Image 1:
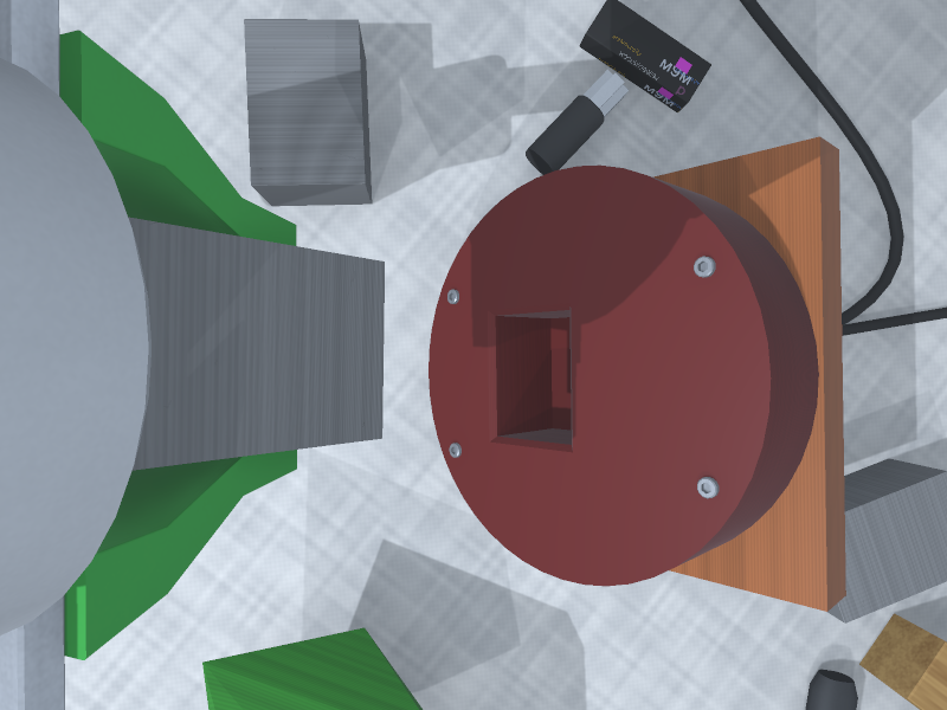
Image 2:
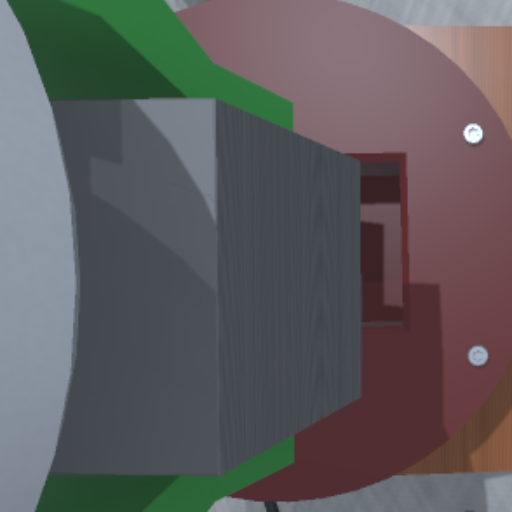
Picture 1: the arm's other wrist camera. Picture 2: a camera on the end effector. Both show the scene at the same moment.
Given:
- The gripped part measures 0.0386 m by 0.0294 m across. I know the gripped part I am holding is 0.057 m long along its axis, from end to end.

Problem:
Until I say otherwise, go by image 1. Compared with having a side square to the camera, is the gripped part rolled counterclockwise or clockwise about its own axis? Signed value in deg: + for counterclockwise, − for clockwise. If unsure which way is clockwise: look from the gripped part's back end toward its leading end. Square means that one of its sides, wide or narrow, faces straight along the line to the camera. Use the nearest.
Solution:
1

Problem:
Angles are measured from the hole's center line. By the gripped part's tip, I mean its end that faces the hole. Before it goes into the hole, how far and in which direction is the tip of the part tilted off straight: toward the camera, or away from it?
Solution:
8° away from the camera

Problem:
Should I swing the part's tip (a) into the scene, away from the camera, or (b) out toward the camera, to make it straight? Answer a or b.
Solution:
b

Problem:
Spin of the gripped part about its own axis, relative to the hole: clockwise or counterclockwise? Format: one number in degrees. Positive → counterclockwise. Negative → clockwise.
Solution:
-1

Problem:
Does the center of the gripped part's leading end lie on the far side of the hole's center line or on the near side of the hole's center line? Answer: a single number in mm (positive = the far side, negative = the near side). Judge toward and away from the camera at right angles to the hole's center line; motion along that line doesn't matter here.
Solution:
-0.8

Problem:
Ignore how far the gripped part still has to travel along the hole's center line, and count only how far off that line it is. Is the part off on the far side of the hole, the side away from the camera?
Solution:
No
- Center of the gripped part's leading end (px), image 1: (340, 349)
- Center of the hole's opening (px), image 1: (527, 376)
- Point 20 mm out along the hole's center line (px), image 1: (480, 379)
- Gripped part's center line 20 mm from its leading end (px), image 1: (264, 348)
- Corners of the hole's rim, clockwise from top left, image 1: (491, 315), (565, 309), (567, 445), (493, 436)
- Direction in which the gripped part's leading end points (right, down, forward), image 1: [0.62, 0.01, 0.78]
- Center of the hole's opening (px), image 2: (336, 244)
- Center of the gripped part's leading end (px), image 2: (272, 279)
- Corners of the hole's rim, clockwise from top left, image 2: (268, 161), (398, 160), (402, 325), (272, 329)
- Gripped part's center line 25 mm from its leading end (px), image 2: (208, 282)
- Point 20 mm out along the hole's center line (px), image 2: (322, 240)
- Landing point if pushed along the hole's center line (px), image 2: (334, 280)
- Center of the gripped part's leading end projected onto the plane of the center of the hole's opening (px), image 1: (528, 349)

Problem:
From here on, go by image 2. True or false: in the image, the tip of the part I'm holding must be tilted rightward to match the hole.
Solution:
False

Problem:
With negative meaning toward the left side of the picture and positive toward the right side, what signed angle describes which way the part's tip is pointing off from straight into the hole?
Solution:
+8°
